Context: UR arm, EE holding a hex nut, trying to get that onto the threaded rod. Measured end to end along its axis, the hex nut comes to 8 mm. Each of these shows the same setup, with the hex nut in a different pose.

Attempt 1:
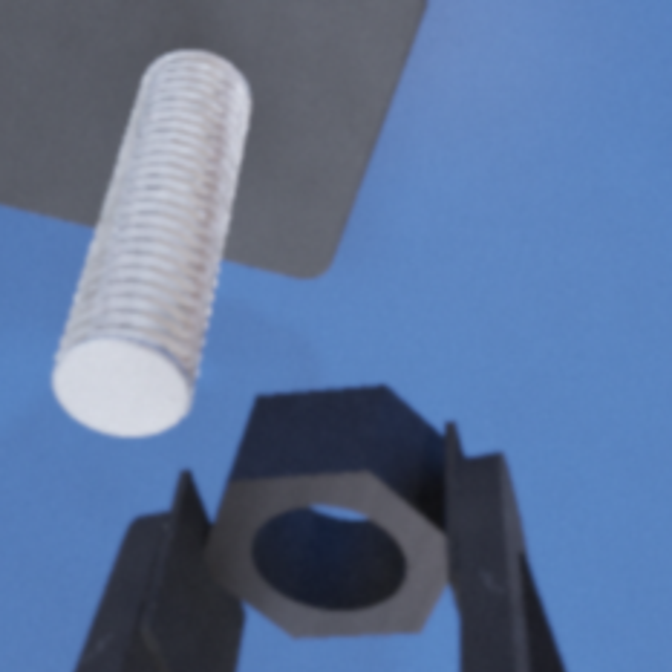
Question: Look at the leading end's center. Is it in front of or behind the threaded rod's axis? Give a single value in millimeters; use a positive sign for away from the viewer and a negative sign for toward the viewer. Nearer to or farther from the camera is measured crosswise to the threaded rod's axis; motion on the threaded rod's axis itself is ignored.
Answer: 2
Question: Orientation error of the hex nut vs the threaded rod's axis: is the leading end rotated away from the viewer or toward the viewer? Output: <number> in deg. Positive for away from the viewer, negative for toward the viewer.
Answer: 1
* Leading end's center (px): (348, 468)

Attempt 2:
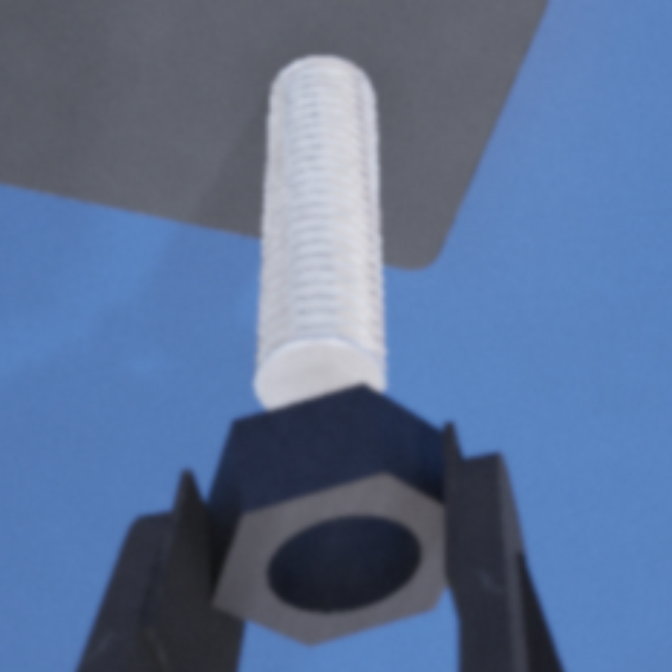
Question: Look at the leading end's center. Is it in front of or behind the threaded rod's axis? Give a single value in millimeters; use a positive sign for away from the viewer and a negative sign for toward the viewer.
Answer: 2
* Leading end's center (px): (327, 469)

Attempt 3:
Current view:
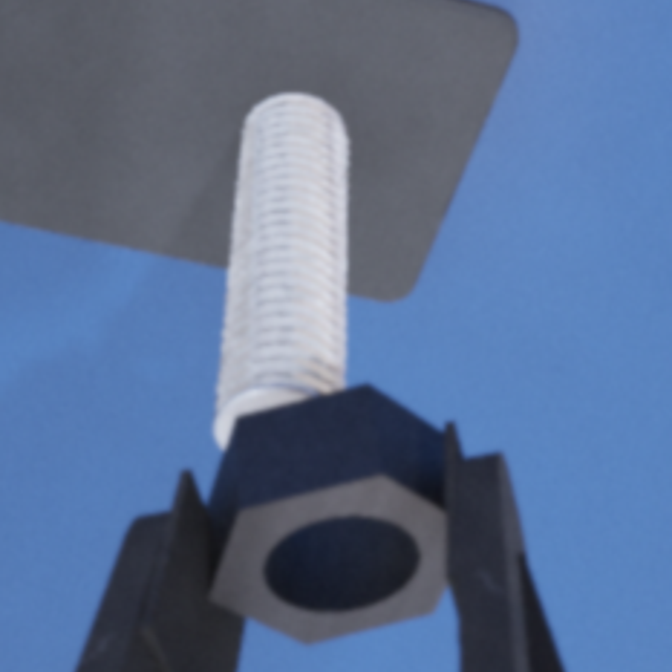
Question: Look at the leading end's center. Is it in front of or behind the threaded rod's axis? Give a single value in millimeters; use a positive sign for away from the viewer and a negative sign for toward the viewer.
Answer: -2
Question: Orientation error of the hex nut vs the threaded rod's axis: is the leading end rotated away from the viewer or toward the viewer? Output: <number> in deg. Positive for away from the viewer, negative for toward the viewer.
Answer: 1
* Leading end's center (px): (331, 468)

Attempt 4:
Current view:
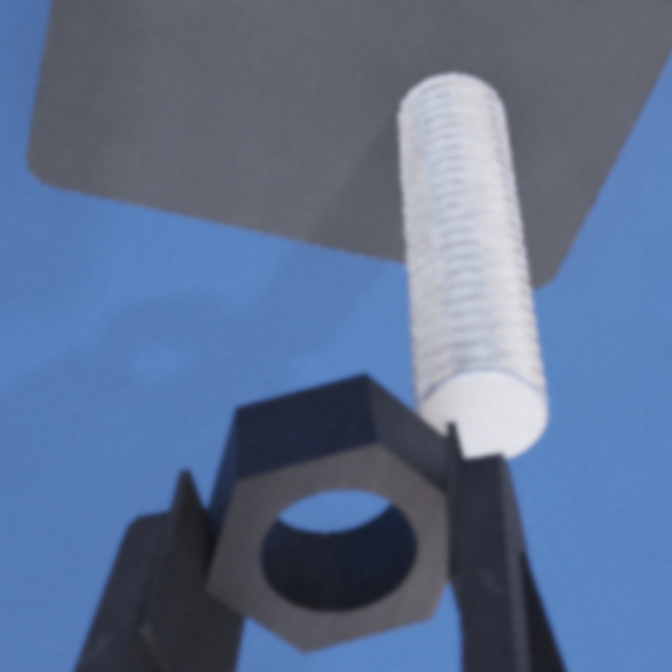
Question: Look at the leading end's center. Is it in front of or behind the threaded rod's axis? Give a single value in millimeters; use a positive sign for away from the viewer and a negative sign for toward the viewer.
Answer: 3
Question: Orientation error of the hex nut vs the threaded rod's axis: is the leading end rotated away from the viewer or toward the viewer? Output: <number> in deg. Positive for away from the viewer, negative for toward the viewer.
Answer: 12
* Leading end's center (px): (330, 474)

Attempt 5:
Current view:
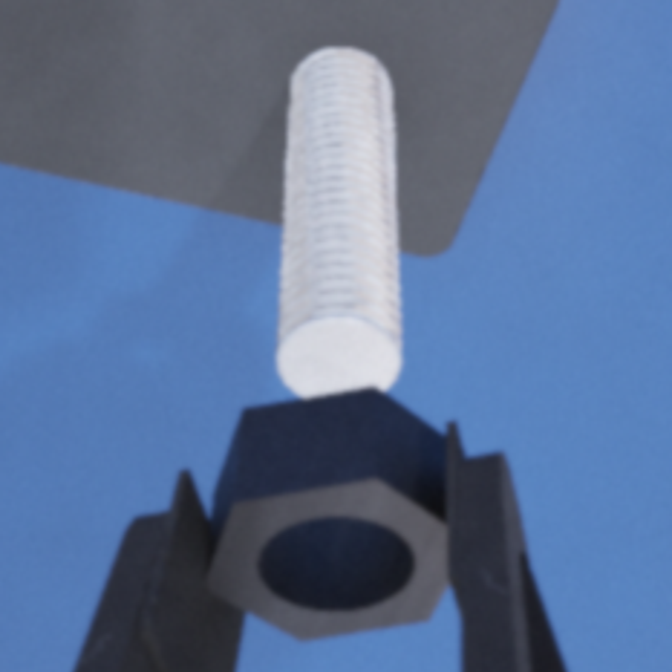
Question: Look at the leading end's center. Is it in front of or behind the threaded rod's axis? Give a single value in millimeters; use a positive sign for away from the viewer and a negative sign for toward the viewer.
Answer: 0
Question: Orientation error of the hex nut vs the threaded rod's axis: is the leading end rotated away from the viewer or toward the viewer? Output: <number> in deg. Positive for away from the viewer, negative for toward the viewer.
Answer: 0
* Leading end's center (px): (337, 467)

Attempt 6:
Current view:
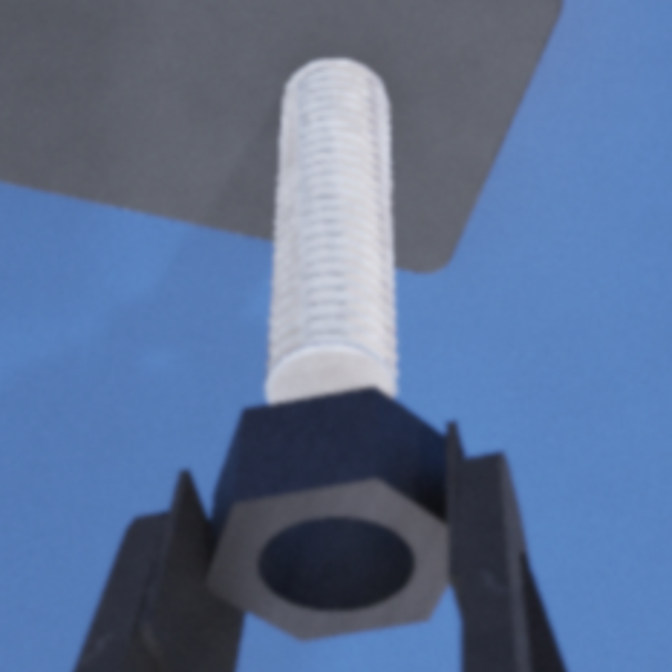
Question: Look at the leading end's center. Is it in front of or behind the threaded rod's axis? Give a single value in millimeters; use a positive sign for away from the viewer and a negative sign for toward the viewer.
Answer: 2
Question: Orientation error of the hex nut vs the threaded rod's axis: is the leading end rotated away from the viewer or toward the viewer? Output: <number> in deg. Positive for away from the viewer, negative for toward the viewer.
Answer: 0
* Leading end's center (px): (337, 467)

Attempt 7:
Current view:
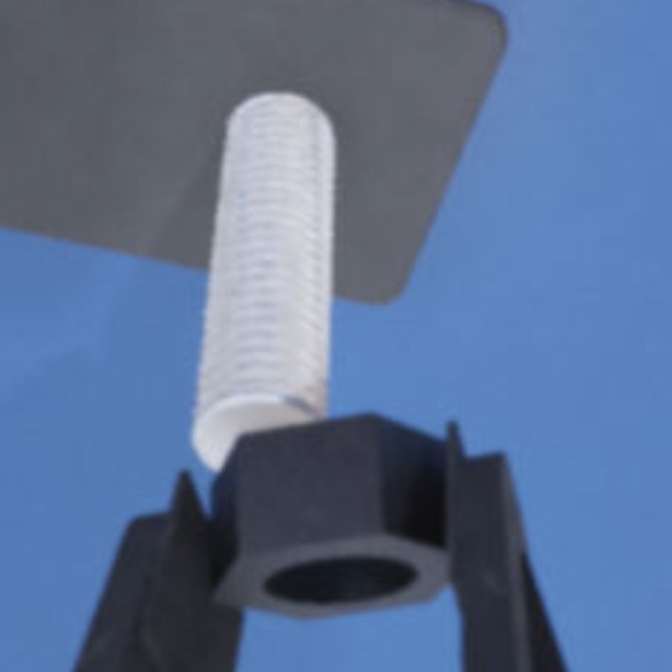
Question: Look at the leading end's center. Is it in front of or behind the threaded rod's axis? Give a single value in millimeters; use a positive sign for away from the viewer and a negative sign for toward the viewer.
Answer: -2
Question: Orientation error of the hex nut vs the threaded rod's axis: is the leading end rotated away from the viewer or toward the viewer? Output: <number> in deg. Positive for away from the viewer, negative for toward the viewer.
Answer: -18
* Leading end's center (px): (334, 463)

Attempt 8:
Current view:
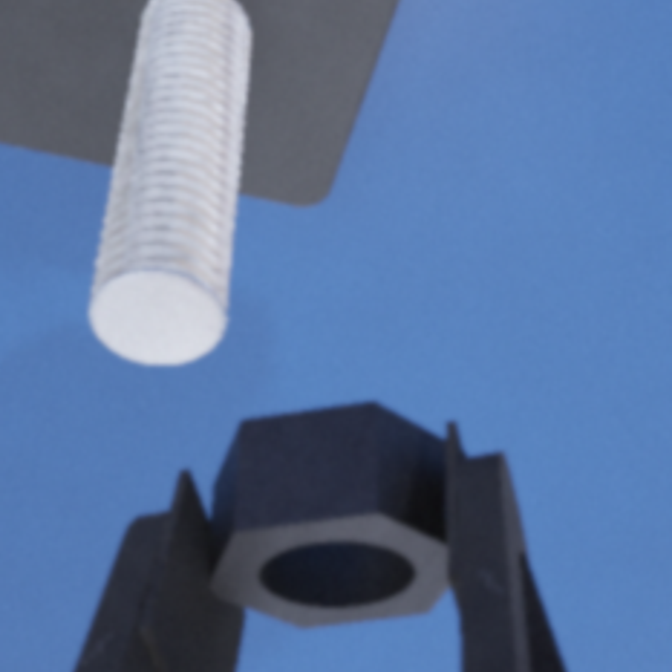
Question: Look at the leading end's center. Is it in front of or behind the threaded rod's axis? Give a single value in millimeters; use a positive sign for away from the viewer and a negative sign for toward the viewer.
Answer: 4
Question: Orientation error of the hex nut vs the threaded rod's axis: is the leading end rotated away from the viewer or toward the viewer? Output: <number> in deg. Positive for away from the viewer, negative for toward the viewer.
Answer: -9
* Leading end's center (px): (337, 464)
